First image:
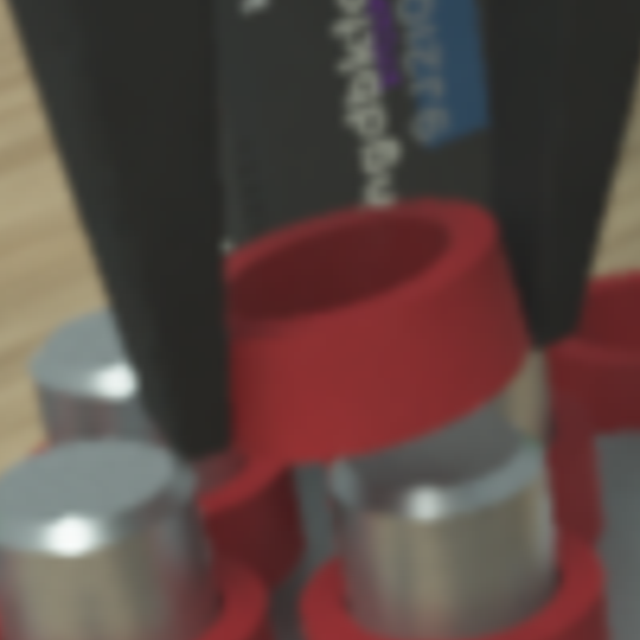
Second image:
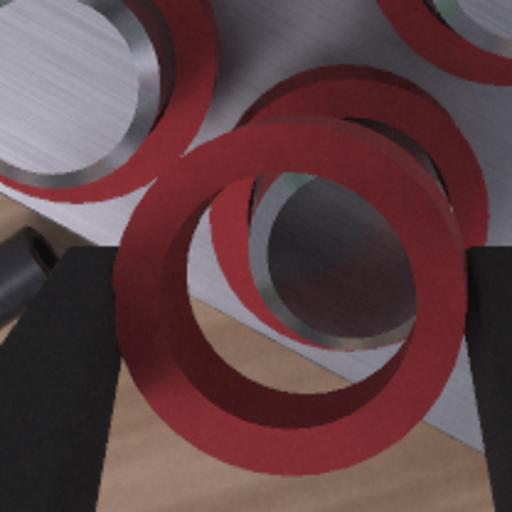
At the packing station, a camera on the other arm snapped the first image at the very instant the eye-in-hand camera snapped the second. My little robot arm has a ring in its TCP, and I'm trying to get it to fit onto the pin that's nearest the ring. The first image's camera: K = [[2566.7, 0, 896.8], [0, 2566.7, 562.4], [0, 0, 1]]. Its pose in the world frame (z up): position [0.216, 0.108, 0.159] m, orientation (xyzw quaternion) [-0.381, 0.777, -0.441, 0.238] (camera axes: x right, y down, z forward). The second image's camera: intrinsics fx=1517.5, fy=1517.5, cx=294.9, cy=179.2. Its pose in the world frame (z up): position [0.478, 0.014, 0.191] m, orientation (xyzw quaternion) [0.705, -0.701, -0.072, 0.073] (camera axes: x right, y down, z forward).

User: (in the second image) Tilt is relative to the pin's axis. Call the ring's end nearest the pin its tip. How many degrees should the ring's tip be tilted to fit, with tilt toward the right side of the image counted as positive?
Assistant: -7°

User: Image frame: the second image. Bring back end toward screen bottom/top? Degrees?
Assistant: Toward screen bottom, 6°

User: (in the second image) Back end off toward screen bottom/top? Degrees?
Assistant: Toward screen top, 6°

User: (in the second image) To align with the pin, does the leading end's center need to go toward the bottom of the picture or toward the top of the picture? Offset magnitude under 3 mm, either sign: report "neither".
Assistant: neither

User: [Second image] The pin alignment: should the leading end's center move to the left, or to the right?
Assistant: right

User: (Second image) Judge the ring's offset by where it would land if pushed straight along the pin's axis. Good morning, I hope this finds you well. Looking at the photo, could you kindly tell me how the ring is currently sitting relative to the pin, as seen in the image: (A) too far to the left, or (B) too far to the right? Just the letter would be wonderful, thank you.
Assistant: A
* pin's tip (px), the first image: (434, 448)
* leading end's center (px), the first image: (376, 386)
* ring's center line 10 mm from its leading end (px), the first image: (346, 297)
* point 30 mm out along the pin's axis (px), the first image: (396, 177)
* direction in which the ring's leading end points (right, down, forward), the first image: [0.19, 0.85, 0.48]
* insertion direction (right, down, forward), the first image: [0.03, 0.87, 0.50]
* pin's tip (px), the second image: (354, 254)
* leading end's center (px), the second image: (303, 277)
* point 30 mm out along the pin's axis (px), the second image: (368, 343)
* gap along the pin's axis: 8.9 mm
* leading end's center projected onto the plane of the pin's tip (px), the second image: (303, 254)
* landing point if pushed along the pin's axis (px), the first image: (387, 464)
